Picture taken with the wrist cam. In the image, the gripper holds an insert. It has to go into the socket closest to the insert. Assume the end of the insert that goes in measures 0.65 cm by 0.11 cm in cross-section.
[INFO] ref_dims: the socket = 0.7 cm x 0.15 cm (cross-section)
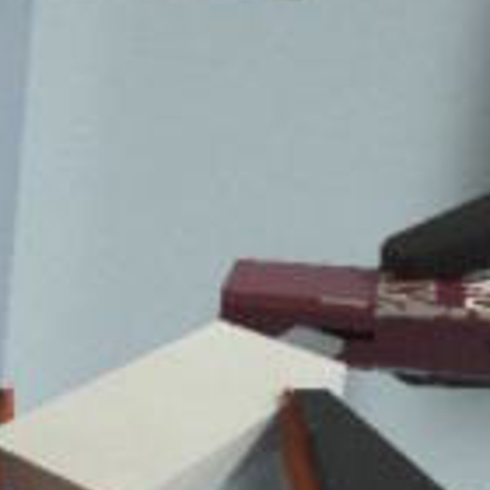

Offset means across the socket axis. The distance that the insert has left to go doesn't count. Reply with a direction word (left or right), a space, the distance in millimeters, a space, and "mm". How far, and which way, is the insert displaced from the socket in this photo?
left 3.0 mm
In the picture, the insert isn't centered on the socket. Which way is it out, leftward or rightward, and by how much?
Leftward, 3.0 mm
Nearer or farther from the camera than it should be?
nearer
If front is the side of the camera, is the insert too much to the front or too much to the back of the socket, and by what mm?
Too much to the front, 2.1 mm.
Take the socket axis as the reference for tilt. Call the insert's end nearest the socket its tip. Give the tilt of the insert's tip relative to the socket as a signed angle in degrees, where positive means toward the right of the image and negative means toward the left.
+24°
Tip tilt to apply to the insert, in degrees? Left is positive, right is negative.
+24°
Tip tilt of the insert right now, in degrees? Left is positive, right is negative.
-24°
